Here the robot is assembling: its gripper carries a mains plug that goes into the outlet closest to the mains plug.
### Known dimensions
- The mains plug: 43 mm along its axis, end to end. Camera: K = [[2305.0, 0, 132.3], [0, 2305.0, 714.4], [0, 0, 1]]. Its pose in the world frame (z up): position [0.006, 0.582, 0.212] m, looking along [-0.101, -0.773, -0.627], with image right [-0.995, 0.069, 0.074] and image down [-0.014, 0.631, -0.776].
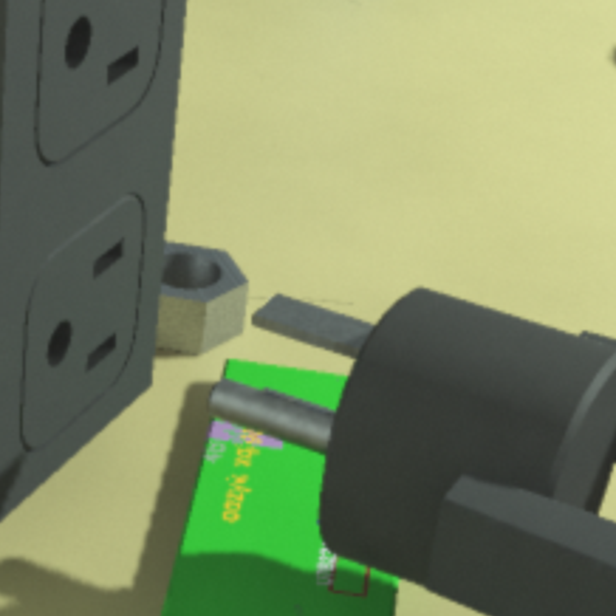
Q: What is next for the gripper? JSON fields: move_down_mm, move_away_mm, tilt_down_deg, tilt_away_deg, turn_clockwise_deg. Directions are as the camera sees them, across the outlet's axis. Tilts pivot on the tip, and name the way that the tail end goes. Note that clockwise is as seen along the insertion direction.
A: {"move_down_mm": 0.1, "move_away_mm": -0.1, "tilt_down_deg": 0, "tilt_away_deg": 0, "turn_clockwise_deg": 0}

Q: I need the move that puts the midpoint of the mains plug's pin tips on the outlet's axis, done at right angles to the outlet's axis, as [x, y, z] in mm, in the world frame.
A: [0.1, 0.1, 0.0]

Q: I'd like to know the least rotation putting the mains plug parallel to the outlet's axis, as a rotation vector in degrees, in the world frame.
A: [0, 0, 0]
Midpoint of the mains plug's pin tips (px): [237, 374]
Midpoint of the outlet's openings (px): [84, 323]
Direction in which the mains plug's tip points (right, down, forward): [-0.88, -0.35, 0.33]
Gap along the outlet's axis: 20 mm
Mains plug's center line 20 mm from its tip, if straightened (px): [394, 427]
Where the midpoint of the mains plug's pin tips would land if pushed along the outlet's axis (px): [84, 322]
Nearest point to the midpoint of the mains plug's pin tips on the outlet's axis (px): [236, 375]
